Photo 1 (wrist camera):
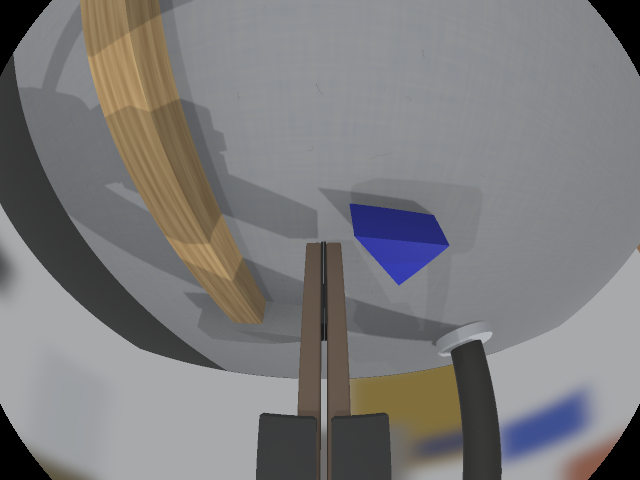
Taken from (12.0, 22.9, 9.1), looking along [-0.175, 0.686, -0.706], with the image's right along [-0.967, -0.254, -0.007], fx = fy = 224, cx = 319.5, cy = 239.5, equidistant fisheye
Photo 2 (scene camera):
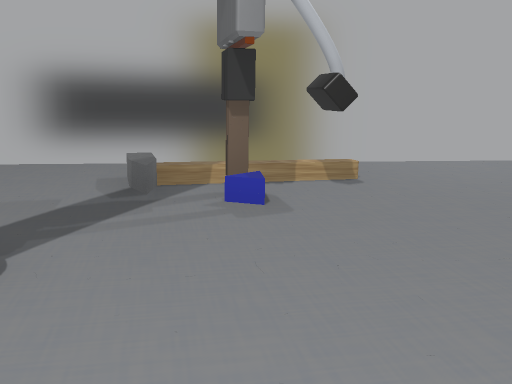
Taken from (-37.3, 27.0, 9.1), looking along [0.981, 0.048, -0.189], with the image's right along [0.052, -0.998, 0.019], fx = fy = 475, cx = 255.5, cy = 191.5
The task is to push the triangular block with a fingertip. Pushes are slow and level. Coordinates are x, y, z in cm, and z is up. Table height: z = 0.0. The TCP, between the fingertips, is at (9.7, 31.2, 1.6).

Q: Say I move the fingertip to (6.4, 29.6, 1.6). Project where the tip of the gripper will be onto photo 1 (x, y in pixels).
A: (395, 246)

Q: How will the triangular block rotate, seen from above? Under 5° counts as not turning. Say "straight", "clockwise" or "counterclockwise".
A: clockwise

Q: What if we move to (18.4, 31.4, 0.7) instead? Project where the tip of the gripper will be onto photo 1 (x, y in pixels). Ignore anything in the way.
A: (172, 214)

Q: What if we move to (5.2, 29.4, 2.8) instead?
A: (422, 265)
